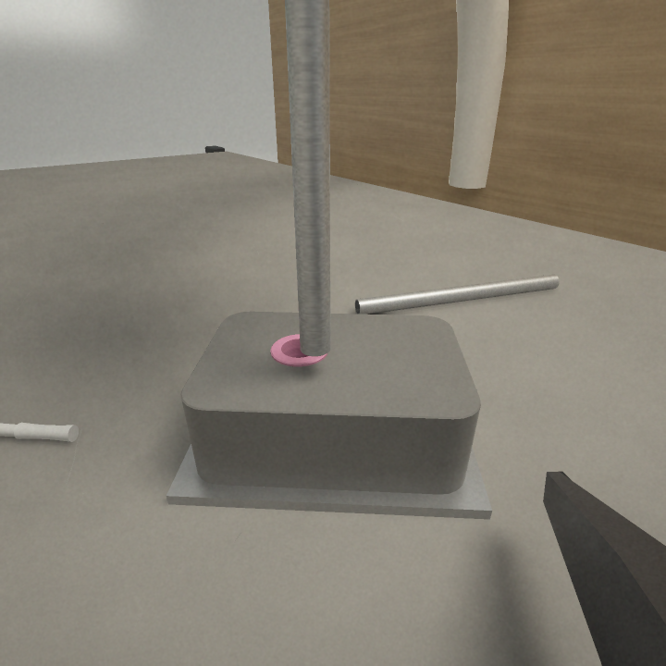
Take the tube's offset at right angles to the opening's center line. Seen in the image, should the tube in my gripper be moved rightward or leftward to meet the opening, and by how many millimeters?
Leftward, 6 mm
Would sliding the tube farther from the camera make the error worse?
No
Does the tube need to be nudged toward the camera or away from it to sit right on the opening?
Away from it
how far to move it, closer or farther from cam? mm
farther, 15 mm
